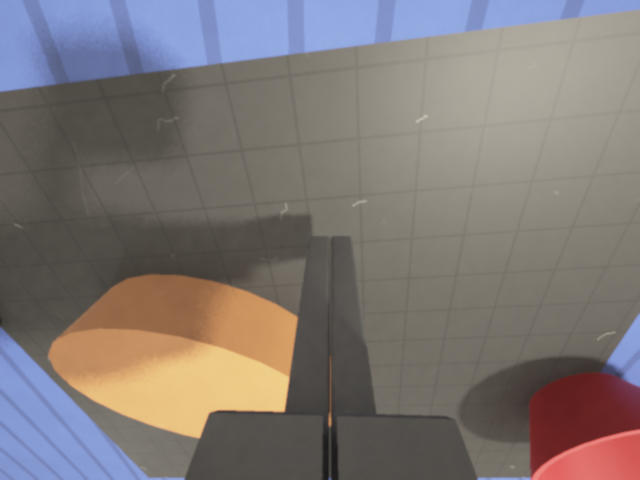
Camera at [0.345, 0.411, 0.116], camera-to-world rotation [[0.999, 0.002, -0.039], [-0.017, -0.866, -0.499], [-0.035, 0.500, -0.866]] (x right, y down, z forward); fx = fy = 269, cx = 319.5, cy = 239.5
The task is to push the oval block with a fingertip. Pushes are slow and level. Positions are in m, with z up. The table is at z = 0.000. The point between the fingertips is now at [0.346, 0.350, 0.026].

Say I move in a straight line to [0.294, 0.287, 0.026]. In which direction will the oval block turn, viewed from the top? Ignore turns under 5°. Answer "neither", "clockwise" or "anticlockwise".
neither

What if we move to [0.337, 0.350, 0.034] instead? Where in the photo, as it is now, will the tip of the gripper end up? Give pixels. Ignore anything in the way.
[306, 271]

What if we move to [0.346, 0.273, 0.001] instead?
[330, 338]
